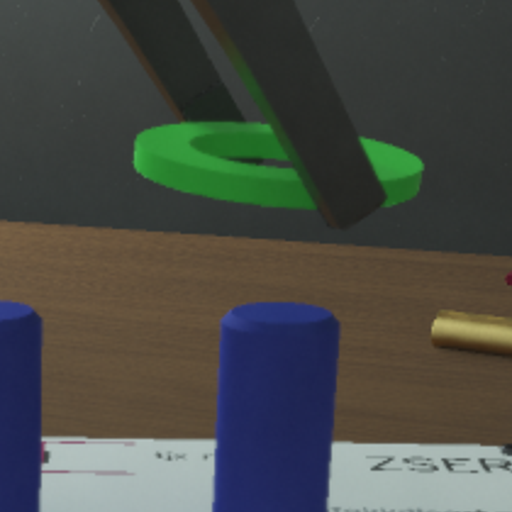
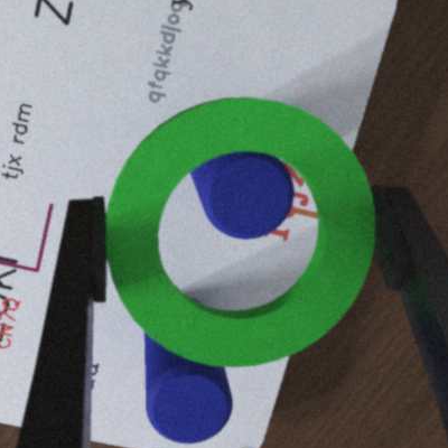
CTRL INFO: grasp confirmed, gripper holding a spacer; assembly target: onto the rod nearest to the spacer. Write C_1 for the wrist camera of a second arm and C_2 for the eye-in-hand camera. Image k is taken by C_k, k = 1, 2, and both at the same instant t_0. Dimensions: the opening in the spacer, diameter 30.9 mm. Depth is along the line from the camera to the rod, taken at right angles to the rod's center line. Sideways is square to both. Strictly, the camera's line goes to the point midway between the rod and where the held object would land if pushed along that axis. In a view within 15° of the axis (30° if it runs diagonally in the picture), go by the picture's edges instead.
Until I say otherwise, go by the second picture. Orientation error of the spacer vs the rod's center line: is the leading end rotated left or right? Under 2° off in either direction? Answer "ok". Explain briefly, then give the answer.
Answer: Leading end at [237, 230]
10 mm back along its center line: [251, 244]
If it were straight, that would be at [246, 247]
The difference has a component of 6.4 px right
At about 5.85 px/mm, that's 6.4 / 5.85 = 1.1 mm
Its rear end leans asin(1.1 / 10) = 6° that way, so its leading end points left
Answer: left
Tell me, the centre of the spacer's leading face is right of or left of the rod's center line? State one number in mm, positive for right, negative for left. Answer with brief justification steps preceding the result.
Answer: Leading end at [237, 230], rod at [249, 196]
Gap along the axis ≈ 23.4 mm
Pushed straight on, it lands at [222, 199]
Its miss has a component of 24.7 px left
Scale that way ≈ 4.56 px/mm
Offset = 24.7 / 4.56 = 5.4 mm
Answer: -5.4
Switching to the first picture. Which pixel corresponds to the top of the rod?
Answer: [280, 312]
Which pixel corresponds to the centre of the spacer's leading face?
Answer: [273, 175]
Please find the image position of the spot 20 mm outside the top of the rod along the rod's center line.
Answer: [287, 200]
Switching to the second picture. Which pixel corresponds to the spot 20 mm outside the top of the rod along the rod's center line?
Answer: [266, 221]
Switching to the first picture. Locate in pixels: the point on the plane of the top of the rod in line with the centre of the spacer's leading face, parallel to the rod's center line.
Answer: [266, 305]
